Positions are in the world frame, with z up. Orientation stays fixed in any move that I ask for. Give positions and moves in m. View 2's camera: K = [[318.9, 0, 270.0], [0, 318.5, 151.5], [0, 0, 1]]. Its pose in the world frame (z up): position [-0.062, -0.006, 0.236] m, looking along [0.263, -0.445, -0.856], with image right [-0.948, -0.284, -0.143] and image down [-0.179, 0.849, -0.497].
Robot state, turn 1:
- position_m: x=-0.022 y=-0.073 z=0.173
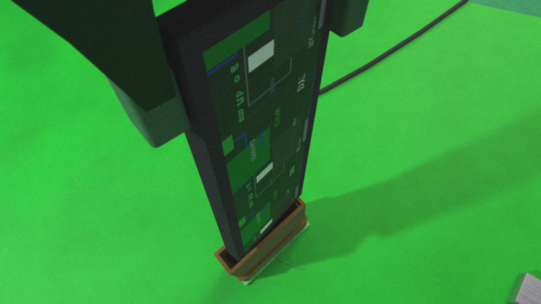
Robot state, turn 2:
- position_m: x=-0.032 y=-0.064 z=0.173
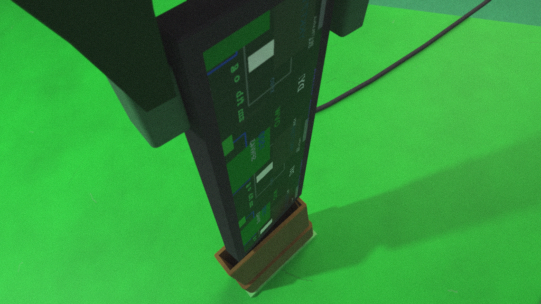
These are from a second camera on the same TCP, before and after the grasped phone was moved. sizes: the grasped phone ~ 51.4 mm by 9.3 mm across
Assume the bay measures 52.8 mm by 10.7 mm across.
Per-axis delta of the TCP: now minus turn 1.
x=-0.010 y=0.009 z=0.000
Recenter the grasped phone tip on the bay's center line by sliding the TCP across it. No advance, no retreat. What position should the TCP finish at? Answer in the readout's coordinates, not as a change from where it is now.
x=-0.030 y=-0.060 z=0.173
